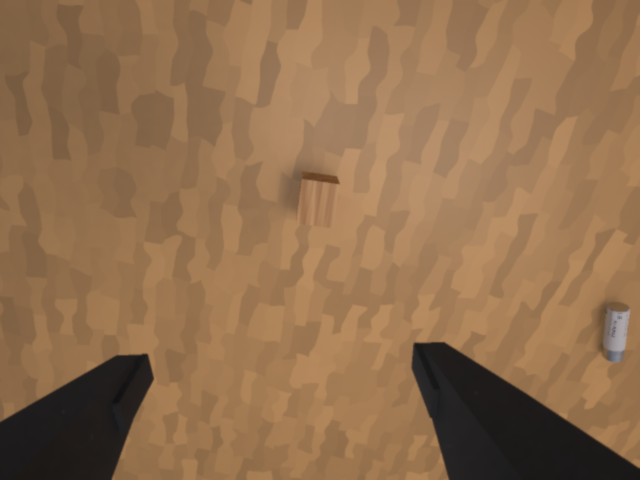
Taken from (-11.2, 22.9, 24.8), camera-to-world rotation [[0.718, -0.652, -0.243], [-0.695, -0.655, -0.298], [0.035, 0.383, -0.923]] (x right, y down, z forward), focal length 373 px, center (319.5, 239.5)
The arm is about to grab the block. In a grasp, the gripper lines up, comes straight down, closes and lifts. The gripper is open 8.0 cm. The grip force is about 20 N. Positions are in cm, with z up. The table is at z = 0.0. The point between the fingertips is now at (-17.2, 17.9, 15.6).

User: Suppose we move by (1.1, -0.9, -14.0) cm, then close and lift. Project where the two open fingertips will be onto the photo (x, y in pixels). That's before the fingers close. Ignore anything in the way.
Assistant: (255, 214) and (377, 210)

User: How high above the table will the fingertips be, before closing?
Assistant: 1.6 cm

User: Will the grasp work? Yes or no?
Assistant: Yes
